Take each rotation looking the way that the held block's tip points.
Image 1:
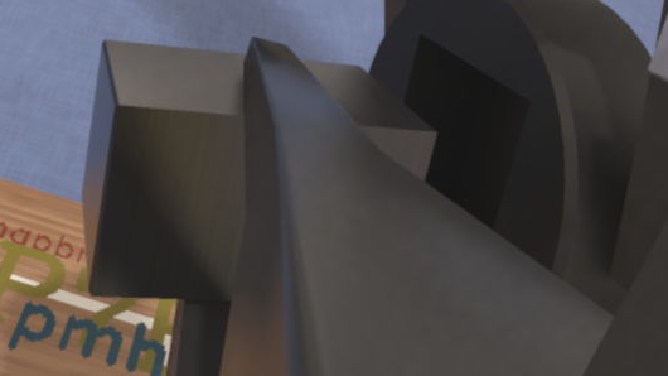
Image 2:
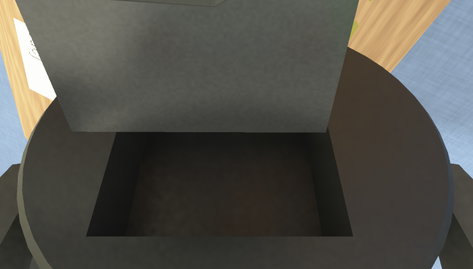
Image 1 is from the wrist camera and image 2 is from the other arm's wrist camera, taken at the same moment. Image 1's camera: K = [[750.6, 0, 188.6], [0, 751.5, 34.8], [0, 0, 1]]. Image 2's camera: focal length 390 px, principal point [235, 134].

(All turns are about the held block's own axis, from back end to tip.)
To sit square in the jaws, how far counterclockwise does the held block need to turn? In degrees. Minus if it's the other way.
-4
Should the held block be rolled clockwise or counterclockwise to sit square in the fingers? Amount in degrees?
clockwise, 4°
